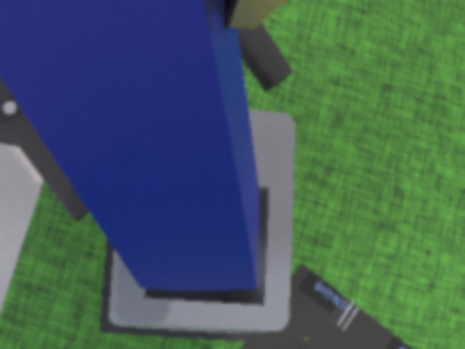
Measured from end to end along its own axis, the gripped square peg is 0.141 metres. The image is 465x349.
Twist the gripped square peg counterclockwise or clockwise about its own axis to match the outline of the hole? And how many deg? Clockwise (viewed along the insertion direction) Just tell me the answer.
1° clockwise
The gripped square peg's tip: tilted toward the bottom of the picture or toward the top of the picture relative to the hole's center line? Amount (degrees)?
13° down
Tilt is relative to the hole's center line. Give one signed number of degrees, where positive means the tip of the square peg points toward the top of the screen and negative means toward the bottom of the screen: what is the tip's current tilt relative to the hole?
-13
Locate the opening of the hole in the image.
(208, 241)
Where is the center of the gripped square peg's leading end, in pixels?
(200, 234)
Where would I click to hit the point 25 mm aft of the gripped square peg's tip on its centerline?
(190, 203)
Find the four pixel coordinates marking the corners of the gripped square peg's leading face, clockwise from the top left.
(148, 184), (258, 181), (257, 289), (141, 289)
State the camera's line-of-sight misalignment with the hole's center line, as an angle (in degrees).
12
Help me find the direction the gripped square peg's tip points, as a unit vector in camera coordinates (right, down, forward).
[0.22, 0.43, 0.87]
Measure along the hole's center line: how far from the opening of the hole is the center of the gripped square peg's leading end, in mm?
Unclear when looking along the axis: probably 6 to 32 mm. A look from the side would settle it.
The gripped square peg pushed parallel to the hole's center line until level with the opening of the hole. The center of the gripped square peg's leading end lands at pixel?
(194, 240)
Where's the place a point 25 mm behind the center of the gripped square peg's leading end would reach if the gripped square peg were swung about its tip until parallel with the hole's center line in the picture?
(214, 222)
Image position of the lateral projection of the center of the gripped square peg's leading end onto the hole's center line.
(215, 236)
